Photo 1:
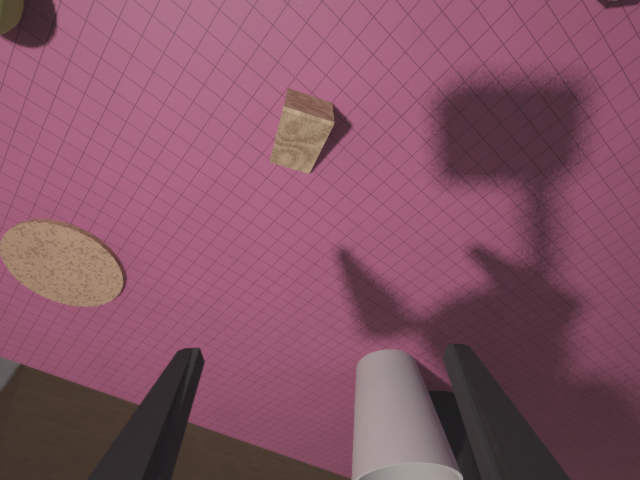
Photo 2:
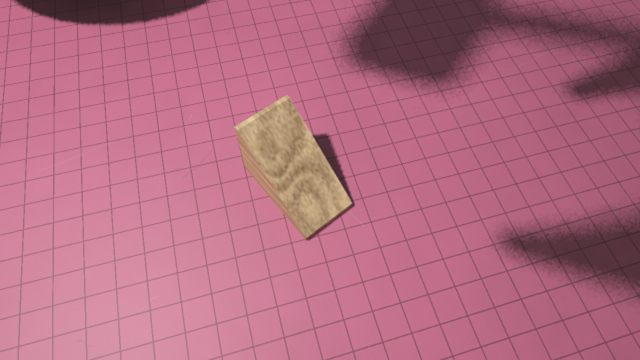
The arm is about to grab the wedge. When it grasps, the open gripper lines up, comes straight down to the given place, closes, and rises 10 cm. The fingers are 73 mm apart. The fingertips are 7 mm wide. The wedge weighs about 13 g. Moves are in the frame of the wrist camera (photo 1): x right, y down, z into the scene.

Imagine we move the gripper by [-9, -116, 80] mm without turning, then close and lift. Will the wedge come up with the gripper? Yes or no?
No

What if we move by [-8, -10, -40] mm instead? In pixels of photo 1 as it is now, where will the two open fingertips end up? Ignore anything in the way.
[90, 366] and [476, 361]

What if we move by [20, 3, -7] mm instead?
[264, 371] and [522, 367]
